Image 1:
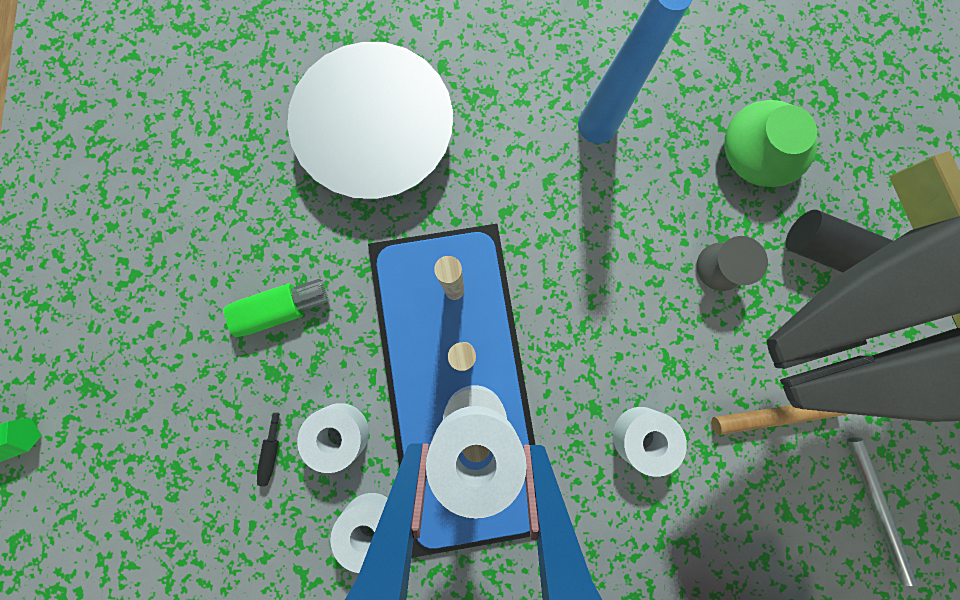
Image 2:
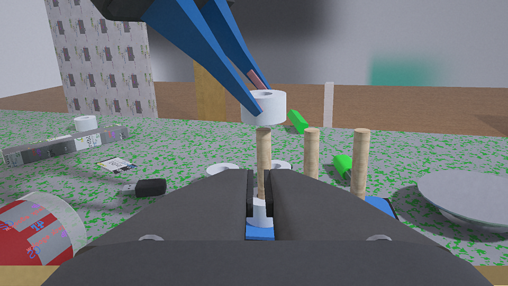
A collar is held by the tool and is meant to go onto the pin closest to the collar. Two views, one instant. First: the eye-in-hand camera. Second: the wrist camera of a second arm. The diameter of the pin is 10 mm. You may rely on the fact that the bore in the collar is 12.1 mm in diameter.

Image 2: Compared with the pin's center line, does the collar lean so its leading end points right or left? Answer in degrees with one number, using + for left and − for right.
0

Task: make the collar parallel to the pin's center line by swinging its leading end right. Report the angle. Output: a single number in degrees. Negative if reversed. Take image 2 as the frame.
0

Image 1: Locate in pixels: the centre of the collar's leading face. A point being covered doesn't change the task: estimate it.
(475, 451)

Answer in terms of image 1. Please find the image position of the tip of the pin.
(476, 447)

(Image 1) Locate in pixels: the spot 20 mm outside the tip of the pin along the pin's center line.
(477, 463)

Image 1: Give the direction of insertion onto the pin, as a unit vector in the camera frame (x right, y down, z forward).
[-0.01, 0.11, 0.99]

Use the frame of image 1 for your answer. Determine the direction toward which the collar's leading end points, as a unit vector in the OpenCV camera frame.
[-0.01, 0.11, 0.99]

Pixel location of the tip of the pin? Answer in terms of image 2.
(263, 129)

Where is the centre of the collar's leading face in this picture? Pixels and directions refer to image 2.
(263, 119)

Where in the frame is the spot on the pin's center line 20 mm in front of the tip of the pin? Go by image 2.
(262, 99)

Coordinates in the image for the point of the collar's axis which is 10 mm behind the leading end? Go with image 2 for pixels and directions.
(263, 104)

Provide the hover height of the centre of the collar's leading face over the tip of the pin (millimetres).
6.7 mm

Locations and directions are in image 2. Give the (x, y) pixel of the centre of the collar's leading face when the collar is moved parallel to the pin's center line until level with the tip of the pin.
(263, 129)

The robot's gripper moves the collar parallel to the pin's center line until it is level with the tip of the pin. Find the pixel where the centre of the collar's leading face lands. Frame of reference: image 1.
(475, 446)
